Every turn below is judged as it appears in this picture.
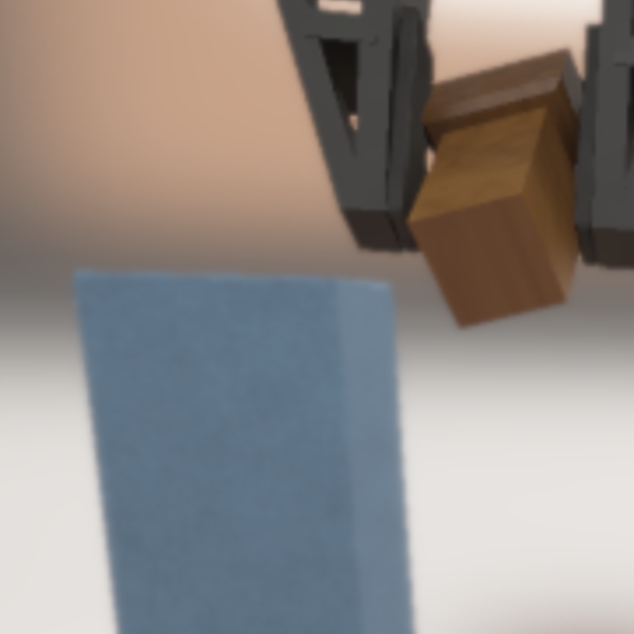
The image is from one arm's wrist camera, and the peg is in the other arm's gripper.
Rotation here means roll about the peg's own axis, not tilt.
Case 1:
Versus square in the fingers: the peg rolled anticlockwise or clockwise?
anticlockwise
